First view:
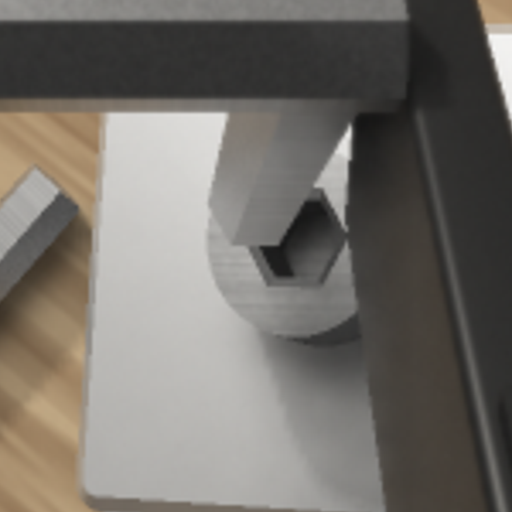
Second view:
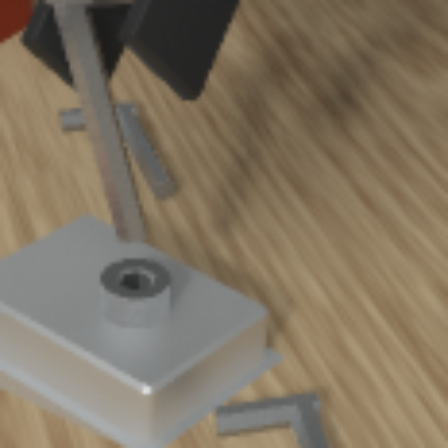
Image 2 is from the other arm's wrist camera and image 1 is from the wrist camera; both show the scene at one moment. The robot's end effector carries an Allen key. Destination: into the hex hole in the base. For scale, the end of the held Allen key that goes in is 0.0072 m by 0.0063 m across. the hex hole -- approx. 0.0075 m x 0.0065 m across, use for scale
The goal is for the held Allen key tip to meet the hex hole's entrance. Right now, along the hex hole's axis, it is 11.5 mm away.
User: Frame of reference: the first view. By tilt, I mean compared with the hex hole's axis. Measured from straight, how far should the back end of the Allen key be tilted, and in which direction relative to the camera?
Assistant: 20°, away from the camera
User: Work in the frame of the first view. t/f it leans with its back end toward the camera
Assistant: true
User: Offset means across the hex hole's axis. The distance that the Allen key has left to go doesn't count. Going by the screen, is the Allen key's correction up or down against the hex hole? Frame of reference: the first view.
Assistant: The correction is down on the screen.
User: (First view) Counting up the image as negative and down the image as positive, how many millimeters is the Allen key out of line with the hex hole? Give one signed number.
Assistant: -0.7 mm
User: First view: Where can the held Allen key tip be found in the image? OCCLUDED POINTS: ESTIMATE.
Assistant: [252, 205]
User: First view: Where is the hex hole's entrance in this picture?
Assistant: [295, 237]
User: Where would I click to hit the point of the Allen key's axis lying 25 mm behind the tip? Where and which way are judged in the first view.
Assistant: [274, 151]
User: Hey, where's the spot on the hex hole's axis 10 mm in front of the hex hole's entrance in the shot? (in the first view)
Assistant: [258, 218]
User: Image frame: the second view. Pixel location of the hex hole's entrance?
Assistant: [136, 278]
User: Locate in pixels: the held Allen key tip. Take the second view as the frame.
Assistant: [134, 238]
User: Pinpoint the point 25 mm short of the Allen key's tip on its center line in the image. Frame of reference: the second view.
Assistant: [105, 132]
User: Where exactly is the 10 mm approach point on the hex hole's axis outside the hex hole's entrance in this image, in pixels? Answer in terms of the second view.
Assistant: [136, 242]
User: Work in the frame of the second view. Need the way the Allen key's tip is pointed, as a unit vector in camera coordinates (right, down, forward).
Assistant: [0.17, 0.92, 0.37]
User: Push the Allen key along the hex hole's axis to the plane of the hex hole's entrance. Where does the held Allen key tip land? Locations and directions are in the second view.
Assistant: [133, 279]
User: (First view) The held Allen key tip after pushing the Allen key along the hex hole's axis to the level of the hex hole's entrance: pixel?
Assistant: [295, 227]
